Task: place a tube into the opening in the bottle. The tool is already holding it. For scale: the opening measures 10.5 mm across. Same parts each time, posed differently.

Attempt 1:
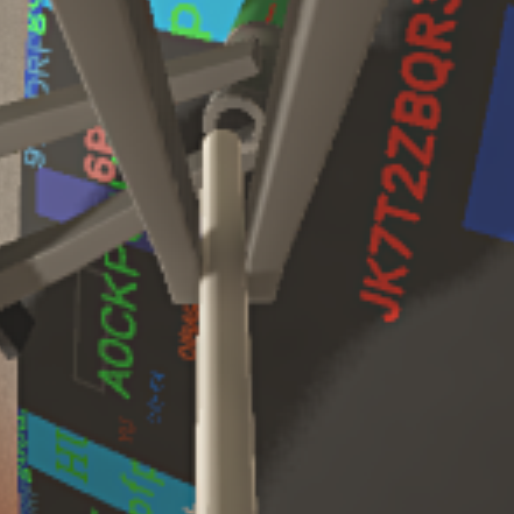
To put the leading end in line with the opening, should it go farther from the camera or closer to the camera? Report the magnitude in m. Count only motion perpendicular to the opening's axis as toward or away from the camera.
Farther, 0.0003 m

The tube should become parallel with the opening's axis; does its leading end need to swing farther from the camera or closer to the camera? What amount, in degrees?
Closer, 4°

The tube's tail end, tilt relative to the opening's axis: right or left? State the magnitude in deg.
Right, 10°

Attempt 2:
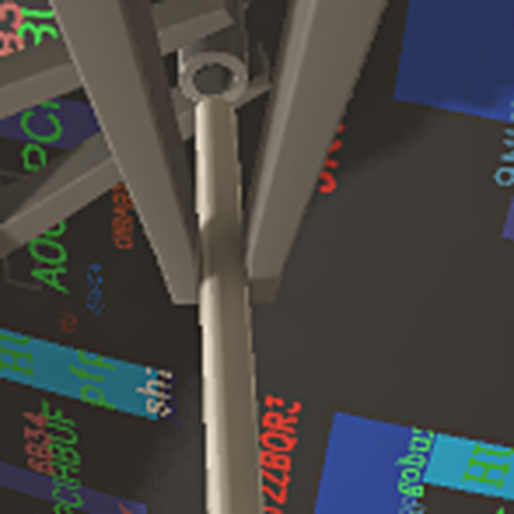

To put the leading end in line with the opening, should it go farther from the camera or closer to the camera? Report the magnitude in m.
Farther, 0.0002 m

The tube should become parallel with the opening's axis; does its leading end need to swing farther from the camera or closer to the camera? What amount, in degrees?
0°

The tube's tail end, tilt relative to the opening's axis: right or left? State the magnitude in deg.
0°

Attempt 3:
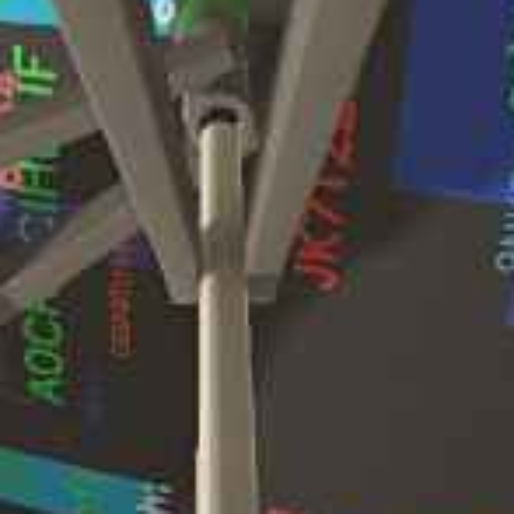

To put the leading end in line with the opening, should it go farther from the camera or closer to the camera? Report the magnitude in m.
Closer, 0.0004 m

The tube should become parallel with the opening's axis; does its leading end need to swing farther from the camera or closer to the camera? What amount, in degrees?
0°

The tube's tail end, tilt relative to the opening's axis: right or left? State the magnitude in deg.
Left, 2°

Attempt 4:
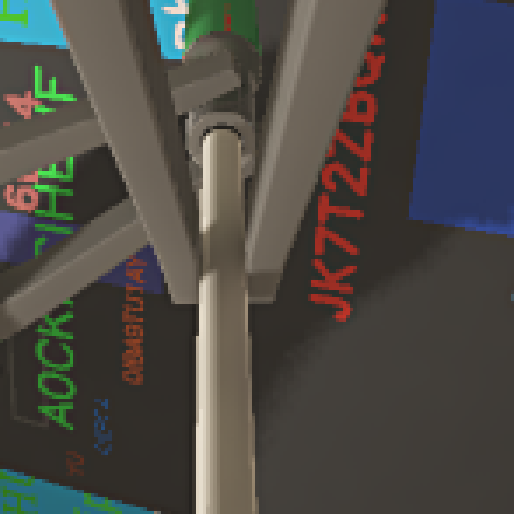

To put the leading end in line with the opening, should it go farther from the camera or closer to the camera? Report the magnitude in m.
0.0000 m

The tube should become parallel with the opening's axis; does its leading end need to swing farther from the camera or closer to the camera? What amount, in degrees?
0°

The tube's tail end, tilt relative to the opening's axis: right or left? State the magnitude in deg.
0°

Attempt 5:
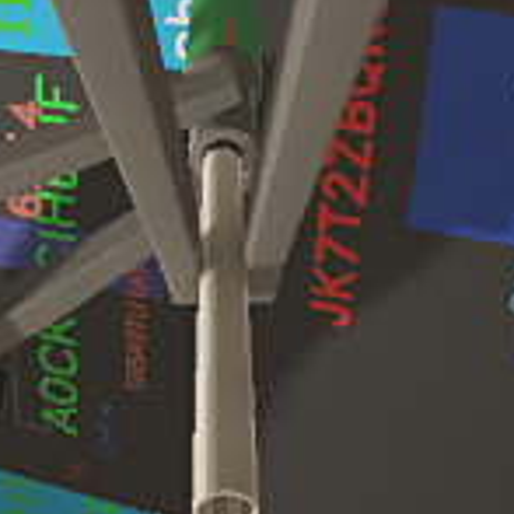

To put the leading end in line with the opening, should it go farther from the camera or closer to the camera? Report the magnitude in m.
Closer, 0.0005 m

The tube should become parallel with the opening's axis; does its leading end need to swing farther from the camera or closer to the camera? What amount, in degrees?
Closer, 7°

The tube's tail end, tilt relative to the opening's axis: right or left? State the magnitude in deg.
0°

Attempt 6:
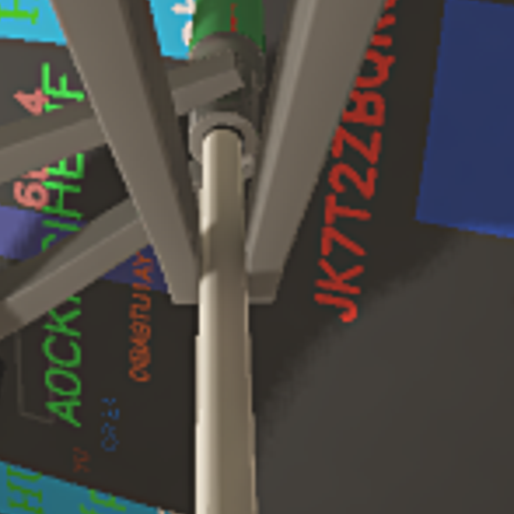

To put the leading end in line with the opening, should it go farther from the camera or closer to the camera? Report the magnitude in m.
0.0000 m

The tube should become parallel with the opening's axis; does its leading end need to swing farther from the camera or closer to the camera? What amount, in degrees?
0°

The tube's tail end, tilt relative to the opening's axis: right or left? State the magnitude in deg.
Right, 1°

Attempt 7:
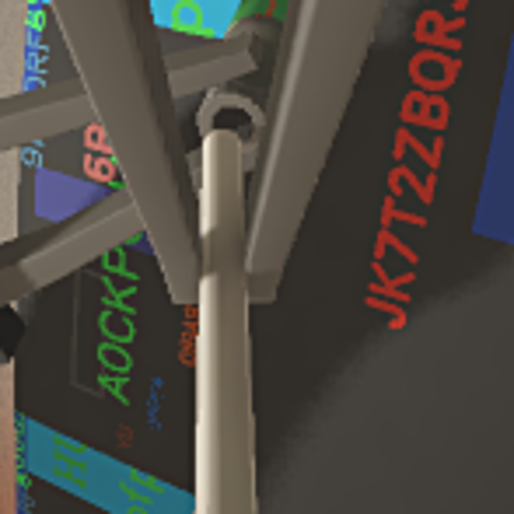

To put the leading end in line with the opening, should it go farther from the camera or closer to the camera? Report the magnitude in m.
Closer, 0.0059 m

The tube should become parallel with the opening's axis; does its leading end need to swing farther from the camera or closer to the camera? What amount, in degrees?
Closer, 4°

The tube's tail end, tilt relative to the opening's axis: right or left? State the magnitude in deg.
Right, 11°

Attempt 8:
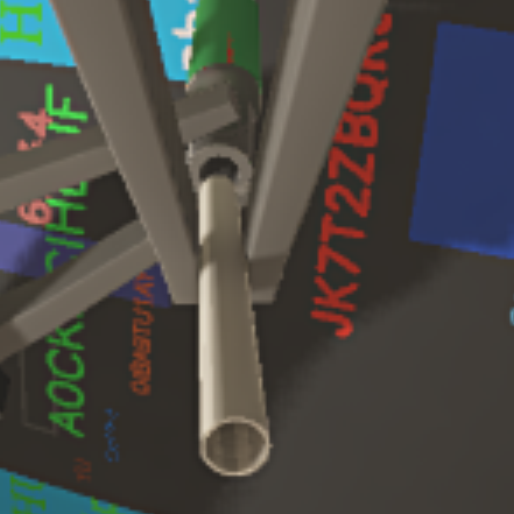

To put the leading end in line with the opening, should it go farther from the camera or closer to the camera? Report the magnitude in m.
Closer, 0.0014 m

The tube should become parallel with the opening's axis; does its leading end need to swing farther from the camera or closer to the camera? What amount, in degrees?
Closer, 16°

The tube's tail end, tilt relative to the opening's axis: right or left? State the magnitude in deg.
Right, 2°
